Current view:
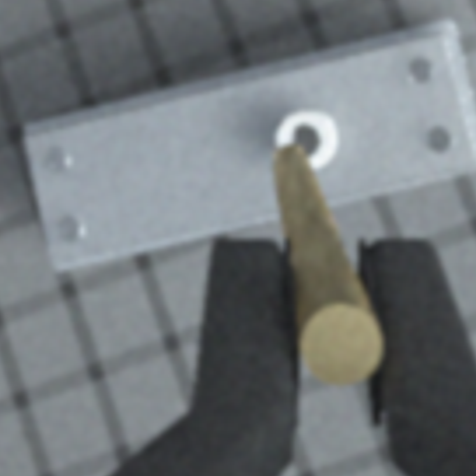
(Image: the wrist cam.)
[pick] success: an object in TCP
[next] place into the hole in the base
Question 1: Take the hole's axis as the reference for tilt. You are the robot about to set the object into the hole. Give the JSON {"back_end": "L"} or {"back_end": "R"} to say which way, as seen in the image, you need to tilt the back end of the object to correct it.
{"back_end": "L"}

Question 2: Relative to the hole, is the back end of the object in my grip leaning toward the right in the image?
Yes

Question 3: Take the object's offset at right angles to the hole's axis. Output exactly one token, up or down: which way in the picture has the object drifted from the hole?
down

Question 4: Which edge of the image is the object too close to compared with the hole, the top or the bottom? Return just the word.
bottom

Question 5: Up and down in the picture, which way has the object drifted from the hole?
Down

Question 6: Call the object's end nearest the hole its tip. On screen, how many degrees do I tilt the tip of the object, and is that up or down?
8°, down

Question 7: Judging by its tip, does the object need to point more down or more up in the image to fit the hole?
down
